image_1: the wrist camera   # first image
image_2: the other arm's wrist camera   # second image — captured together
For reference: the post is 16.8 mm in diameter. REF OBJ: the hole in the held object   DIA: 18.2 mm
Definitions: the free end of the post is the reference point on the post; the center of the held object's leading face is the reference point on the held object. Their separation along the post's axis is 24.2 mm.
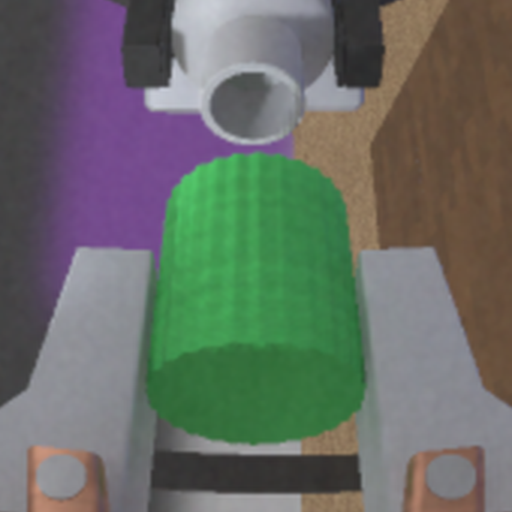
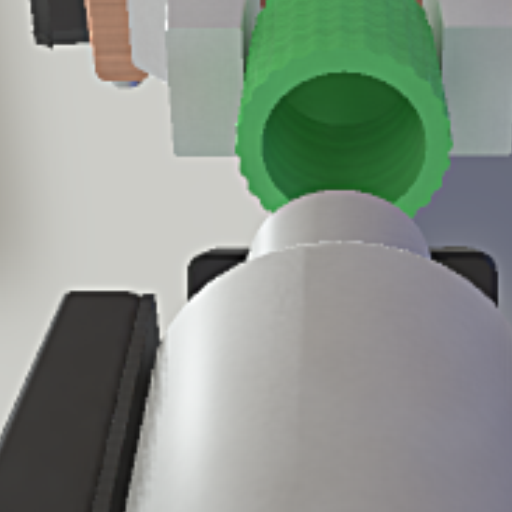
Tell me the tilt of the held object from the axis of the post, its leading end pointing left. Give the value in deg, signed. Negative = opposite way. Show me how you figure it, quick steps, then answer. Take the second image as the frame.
Leading end at [343, 147]
20 mm back along its center line: [342, 72]
If it were straight, that would be at [342, 72]
The difference has a component of 0.1 px left
At about 8.02 px/mm, that's 0.1 / 8.02 = 0.0 mm
Its back end leans asin(0.0 / 20) = 0° that way
Final answer: 0

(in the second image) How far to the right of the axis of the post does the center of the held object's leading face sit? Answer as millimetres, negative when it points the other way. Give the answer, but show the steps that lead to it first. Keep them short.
Leading end at [343, 147], post at [339, 267]
Gap along the axis ≈ 24.2 mm
Pushed straight on, it lands at [345, 270]
Its miss has a component of 6.3 px right
Scale that way ≈ 10.9 px/mm
Offset = 6.3 / 10.9 = 0.6 mm
Final answer: 0.6
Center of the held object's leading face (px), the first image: [256, 218]
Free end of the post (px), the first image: [252, 106]
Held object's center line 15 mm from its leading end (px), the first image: [256, 308]
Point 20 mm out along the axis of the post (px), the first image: [252, 197]
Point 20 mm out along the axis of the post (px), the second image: [338, 163]
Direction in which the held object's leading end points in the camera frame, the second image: [0.01, 0.50, -0.87]
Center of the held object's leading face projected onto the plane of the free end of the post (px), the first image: [256, 105]
